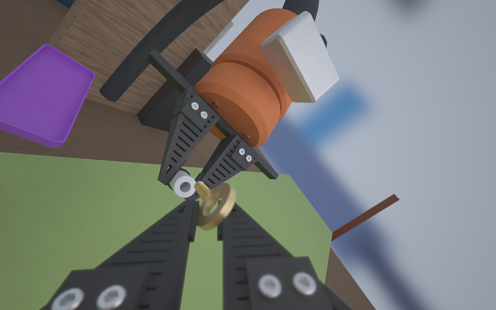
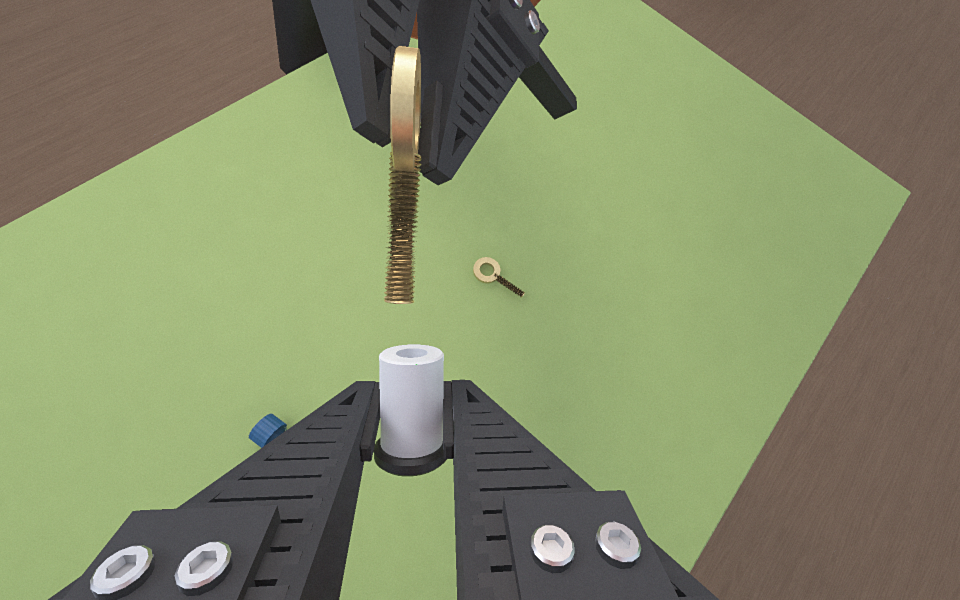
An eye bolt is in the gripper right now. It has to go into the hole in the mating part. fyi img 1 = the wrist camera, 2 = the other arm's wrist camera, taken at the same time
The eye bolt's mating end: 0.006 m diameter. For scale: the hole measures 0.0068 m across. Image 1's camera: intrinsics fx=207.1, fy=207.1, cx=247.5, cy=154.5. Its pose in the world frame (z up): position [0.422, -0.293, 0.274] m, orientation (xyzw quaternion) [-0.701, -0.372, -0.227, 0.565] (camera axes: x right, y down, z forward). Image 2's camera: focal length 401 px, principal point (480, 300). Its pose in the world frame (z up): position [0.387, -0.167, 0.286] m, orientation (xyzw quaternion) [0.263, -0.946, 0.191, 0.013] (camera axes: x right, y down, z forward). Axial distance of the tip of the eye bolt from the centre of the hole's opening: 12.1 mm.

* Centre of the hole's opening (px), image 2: (411, 352)
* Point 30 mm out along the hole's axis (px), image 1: (197, 201)
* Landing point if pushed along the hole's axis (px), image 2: (399, 361)

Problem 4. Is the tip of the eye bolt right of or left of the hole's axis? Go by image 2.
Left

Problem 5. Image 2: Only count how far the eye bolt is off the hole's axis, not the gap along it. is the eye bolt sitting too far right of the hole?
no
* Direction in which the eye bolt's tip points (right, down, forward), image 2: [-0.07, 0.99, 0.13]
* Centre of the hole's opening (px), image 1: (185, 187)

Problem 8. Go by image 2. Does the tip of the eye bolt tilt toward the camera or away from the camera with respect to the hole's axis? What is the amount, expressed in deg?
Toward, 2°
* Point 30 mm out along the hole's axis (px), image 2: (411, 209)
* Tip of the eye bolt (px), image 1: (199, 186)
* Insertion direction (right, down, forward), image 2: [-0.03, 0.99, 0.17]

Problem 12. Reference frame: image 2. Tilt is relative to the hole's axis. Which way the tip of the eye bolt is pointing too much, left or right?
It points too much to the left.

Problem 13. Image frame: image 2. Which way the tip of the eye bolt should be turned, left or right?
It should be turned to the right.
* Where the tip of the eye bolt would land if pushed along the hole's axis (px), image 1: (194, 181)
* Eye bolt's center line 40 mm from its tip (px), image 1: (219, 209)

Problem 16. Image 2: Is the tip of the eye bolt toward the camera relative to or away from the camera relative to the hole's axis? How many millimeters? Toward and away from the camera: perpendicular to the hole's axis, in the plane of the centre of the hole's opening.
Toward, 6 mm

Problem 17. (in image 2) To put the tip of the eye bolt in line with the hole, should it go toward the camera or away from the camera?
Away
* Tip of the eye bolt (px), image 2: (399, 302)
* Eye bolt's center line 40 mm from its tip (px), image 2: (408, 84)

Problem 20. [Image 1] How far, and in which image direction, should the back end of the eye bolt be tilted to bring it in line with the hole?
3° to the right
